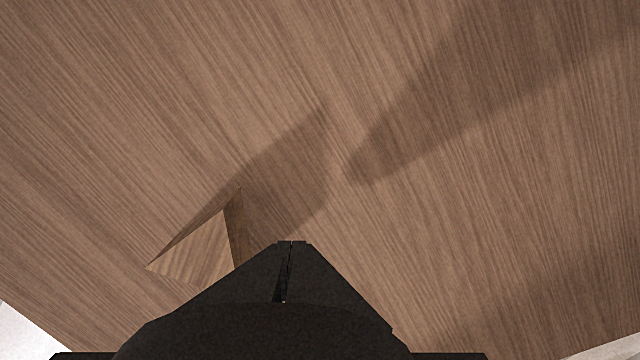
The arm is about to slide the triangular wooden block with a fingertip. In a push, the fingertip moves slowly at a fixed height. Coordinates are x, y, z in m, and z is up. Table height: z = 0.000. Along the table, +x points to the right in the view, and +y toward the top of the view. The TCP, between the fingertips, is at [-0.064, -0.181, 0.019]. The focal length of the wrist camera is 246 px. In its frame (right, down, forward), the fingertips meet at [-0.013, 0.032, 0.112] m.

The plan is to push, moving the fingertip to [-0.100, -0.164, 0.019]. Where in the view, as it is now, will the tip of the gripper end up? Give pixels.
[207, 218]

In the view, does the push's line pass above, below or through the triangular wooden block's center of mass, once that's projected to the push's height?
Above it

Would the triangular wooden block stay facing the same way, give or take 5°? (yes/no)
no
